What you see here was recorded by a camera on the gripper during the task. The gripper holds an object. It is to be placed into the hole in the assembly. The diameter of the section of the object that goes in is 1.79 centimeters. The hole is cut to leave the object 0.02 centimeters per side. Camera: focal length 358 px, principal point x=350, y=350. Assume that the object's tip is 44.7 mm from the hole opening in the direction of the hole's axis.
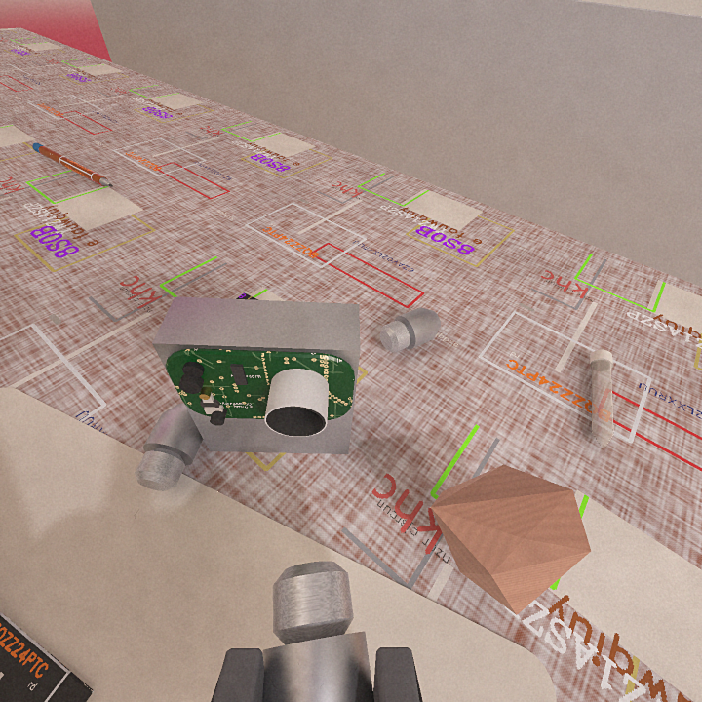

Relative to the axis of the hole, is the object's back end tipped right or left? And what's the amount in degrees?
8° right

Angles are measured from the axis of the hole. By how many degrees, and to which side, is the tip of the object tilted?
8° to the left

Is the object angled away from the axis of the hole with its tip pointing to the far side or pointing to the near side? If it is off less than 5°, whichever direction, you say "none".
none

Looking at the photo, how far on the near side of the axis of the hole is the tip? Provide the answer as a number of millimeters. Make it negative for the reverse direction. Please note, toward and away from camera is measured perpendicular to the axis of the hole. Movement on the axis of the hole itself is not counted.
+9.4

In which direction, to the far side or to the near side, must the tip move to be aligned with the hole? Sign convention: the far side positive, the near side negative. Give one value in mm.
+9.4

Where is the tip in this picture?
x=310, y=567

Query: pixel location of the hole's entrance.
x=296, y=422

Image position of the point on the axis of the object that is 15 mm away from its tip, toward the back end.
x=315, y=646

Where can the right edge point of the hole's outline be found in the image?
x=322, y=423

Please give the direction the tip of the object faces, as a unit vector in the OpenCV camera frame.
[-0.14, -0.76, 0.63]

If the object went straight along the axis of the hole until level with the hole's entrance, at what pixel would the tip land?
x=320, y=409

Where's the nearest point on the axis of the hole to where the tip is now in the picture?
x=279, y=573
